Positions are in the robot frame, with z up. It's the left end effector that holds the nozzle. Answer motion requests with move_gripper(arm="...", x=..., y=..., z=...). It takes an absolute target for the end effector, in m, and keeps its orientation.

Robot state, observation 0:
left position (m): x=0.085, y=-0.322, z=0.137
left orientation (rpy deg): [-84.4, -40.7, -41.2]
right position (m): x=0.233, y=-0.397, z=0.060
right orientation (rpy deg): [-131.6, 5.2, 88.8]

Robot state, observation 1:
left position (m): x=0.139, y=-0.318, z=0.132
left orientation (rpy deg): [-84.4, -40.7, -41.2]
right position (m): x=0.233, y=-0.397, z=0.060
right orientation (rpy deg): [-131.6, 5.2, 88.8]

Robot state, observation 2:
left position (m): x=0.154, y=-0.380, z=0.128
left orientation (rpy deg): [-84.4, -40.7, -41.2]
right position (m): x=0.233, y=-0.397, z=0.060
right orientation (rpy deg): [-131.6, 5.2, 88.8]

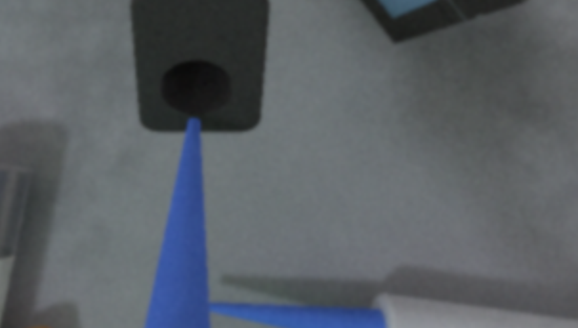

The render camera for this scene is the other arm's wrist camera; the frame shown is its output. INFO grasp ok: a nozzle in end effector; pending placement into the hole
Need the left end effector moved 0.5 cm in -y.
move_gripper(arm="left", x=0.154, y=-0.385, z=0.128)
